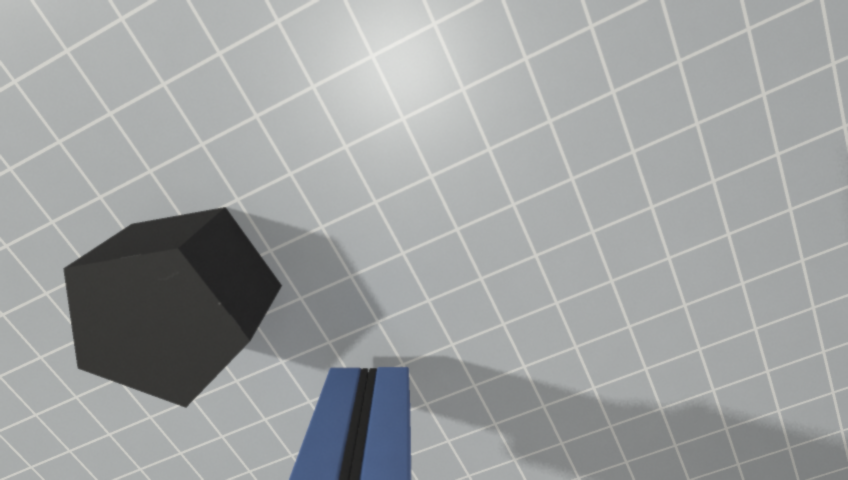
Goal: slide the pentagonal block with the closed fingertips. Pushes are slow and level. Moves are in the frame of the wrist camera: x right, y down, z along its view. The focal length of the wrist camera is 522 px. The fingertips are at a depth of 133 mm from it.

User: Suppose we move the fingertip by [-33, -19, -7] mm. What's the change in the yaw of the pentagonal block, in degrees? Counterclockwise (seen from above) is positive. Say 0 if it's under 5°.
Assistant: 0
